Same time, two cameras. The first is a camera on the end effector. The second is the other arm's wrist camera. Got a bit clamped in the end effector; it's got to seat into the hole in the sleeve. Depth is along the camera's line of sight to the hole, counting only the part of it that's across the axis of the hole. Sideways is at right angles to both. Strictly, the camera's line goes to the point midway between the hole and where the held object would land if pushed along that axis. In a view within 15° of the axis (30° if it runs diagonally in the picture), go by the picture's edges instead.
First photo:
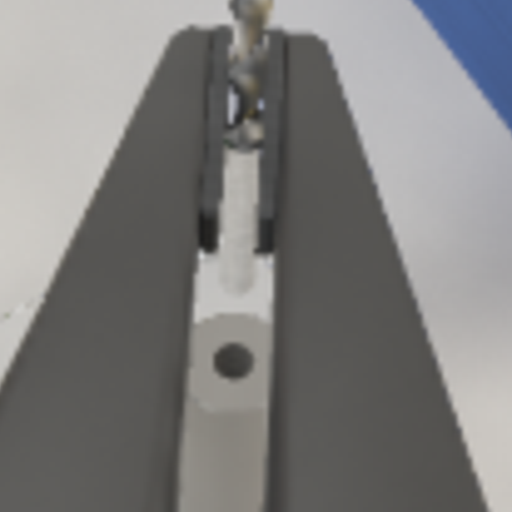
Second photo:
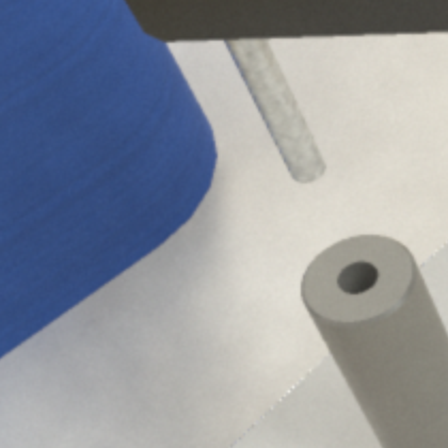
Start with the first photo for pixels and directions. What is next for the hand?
It's lined up and straight, so guide it straight in.
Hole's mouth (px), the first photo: x=233, y=361
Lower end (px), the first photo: x=237, y=281
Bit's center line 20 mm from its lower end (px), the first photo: x=242, y=159
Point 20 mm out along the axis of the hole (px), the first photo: x=238, y=259
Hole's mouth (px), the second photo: x=357, y=277
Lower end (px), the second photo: x=309, y=171
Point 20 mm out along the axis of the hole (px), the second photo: x=294, y=148
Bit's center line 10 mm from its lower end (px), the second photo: x=274, y=99
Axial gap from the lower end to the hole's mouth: 17 mm
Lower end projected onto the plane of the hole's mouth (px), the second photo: x=361, y=277
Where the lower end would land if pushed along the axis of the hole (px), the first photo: x=233, y=364
